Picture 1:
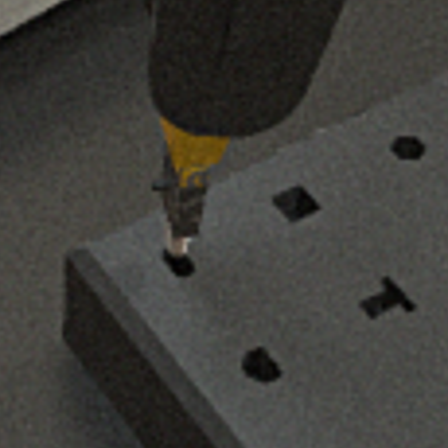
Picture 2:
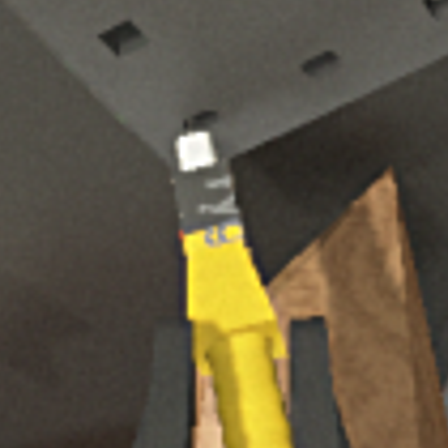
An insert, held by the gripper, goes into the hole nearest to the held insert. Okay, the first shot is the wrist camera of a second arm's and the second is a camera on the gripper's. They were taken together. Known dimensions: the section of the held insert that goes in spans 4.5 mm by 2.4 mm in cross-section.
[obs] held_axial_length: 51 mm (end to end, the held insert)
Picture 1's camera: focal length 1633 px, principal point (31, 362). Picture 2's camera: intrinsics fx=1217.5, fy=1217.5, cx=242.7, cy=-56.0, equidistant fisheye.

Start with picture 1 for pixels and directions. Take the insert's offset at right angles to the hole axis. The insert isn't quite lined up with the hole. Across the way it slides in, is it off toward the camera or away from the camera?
away
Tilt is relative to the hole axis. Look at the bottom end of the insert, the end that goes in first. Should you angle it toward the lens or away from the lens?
toward
